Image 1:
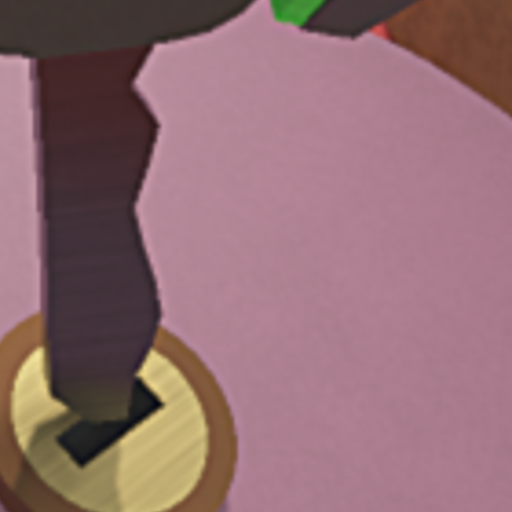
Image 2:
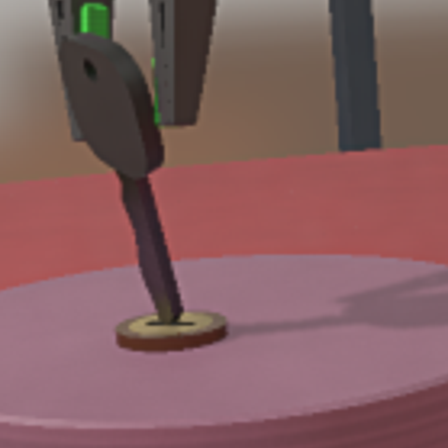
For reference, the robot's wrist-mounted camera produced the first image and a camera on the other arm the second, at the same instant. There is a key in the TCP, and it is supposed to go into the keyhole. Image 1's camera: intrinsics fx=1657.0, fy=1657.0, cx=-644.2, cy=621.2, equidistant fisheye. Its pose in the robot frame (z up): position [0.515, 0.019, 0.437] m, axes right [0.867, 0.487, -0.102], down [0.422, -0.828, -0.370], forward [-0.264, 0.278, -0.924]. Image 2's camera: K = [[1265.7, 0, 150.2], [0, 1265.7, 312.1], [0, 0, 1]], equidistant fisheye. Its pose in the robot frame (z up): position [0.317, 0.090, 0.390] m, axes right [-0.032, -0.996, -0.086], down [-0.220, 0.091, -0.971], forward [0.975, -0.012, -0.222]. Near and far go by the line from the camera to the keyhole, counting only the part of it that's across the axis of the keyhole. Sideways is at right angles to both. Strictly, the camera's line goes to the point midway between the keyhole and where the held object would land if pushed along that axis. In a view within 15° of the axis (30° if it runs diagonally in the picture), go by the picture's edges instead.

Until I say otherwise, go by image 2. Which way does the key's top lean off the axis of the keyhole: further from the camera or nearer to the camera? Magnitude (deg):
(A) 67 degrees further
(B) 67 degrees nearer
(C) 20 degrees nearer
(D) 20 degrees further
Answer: C

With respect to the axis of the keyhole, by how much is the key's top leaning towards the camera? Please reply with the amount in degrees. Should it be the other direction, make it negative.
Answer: +20

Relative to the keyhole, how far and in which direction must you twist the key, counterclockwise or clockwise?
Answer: Twist it 34° counterclockwise.

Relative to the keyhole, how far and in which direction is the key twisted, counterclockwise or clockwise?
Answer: It's twisted 34° clockwise.

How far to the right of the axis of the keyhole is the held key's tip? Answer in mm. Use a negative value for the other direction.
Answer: -0.3

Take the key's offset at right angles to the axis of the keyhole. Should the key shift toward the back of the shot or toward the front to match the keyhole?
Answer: Toward the back

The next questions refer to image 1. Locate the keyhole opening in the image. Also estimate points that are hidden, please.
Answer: [110, 422]

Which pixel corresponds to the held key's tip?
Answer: [105, 408]

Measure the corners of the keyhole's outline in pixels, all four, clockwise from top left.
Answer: [53, 439], [139, 375], [166, 405], [80, 470]

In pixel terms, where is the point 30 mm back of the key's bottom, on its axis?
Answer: [102, 32]

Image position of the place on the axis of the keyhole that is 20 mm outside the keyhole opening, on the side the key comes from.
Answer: [207, 259]

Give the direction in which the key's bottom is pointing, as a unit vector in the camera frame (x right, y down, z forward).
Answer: [0.30, 0.62, 0.73]

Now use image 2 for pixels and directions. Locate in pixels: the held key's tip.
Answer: [169, 320]

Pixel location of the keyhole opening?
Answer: [170, 323]

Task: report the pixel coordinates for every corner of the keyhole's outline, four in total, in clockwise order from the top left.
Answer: [143, 324], [150, 320], [198, 322], [191, 326]

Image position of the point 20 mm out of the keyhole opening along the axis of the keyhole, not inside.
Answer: [160, 207]

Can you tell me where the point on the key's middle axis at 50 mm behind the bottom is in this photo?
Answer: [95, 50]

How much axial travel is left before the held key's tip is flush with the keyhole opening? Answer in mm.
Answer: 0.8 mm

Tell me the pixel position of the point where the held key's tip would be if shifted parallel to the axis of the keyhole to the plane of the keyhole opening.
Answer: [169, 324]

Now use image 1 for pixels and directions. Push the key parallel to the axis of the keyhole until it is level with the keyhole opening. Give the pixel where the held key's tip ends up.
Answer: [102, 414]

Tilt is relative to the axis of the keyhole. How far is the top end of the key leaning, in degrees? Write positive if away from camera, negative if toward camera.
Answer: +6°

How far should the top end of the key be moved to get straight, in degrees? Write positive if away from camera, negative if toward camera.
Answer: -6°
